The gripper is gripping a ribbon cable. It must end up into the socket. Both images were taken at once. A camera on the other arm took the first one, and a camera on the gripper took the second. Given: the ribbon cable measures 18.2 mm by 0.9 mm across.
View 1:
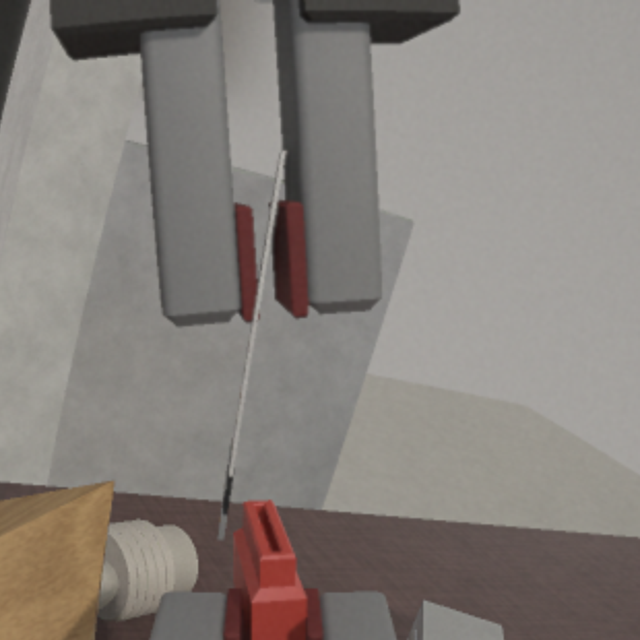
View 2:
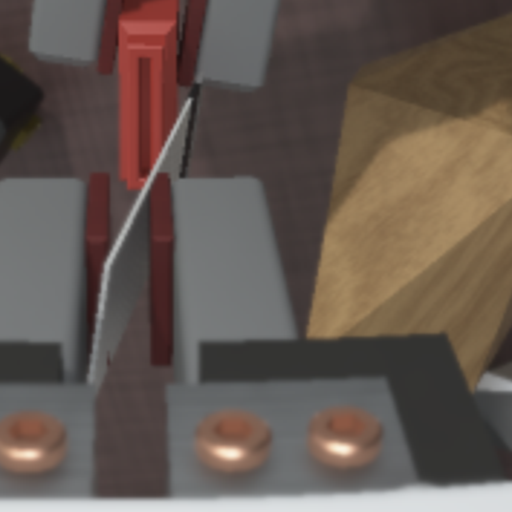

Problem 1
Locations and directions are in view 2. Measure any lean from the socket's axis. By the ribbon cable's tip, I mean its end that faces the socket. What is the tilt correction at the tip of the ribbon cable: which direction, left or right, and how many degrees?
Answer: Left, 9°

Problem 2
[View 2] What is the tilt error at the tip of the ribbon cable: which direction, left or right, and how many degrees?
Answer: Right, 9°

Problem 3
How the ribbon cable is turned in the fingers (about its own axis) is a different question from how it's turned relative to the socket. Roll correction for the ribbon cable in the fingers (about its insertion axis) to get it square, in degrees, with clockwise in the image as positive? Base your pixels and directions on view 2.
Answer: -8°

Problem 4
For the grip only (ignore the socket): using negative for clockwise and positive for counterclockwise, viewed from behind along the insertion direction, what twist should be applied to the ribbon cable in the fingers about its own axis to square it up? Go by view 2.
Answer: 8°

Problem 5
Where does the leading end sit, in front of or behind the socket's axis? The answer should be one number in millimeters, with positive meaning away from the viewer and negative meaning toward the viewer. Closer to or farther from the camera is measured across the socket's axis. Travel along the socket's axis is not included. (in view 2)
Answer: 0

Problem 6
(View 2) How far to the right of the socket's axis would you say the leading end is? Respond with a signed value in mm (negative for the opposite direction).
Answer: 7

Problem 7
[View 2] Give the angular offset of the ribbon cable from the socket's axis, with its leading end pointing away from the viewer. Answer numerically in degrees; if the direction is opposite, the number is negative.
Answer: 0

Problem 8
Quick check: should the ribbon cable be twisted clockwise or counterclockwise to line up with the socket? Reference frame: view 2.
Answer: counterclockwise

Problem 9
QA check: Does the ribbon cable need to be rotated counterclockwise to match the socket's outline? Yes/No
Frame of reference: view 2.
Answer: Yes
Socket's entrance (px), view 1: (267, 525)
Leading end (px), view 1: (223, 516)
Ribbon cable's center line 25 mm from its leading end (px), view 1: (247, 360)
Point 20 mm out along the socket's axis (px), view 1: (267, 402)
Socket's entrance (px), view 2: (145, 120)
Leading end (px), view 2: (192, 132)
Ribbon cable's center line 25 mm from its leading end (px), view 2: (157, 209)
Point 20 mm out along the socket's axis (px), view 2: (137, 182)
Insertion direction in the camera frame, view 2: [0.06, -0.31, 0.95]
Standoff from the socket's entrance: 2 mm
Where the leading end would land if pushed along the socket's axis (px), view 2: (193, 127)
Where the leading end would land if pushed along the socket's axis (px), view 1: (223, 525)

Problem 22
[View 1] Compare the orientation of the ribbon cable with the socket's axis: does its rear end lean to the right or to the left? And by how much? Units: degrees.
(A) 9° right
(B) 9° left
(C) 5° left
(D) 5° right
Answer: A

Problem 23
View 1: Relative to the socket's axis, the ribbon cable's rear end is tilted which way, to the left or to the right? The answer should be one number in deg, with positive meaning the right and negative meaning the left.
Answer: 9
